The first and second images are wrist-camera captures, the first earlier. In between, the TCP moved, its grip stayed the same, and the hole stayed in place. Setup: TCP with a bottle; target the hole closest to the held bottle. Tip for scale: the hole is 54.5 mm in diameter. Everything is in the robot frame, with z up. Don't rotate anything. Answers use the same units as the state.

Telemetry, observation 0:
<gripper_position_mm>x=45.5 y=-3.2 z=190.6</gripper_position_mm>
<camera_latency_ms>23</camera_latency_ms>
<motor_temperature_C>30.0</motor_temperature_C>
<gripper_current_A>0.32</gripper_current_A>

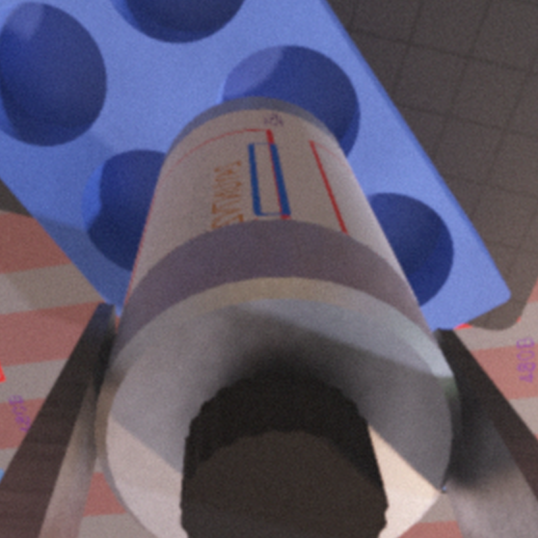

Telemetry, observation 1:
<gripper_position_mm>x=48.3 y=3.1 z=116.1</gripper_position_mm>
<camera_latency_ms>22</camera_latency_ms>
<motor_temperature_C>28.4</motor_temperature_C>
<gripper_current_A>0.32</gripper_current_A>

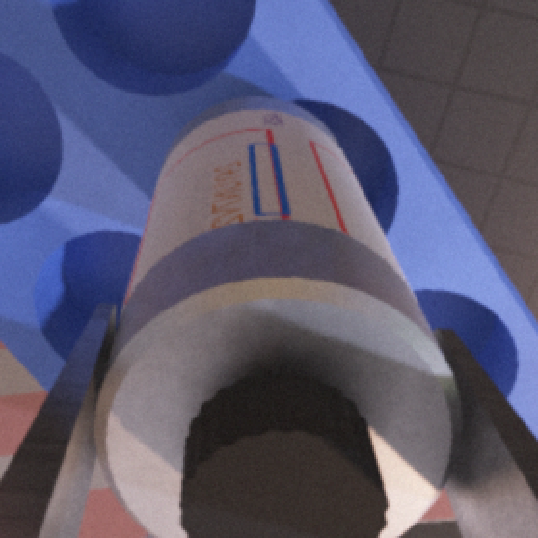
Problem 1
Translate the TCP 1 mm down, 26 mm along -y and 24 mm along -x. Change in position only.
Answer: x=-24.0 y=-26.0 z=-1.0
